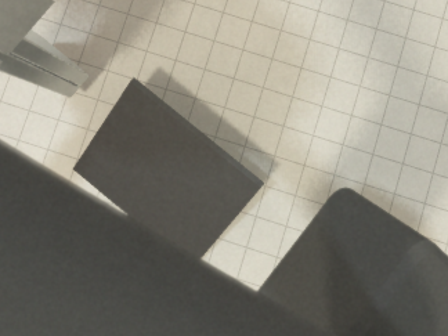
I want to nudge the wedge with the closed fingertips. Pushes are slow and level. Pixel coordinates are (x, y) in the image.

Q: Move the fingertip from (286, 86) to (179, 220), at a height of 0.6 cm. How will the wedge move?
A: It slides, and turns clockwise by about 35° (seen from above).
